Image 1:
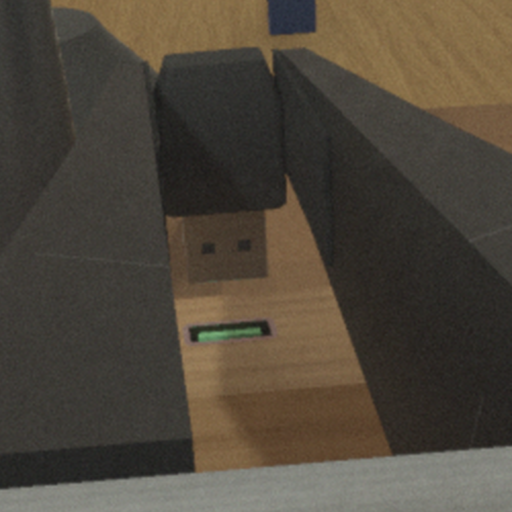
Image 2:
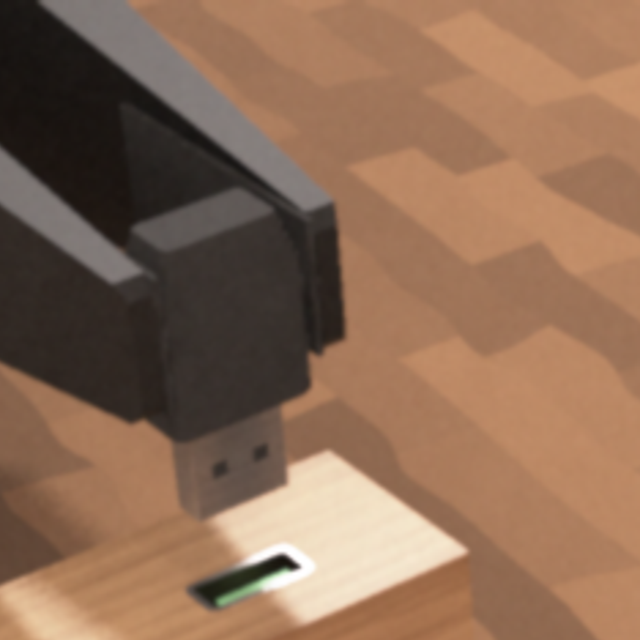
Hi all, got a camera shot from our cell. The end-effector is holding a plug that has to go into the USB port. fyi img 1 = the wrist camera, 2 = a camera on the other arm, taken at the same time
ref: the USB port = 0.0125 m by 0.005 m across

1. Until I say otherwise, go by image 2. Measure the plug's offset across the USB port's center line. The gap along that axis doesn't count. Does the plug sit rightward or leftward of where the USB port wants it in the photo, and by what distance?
Leftward, 0.6 mm
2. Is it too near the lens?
No
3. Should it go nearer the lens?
Yes
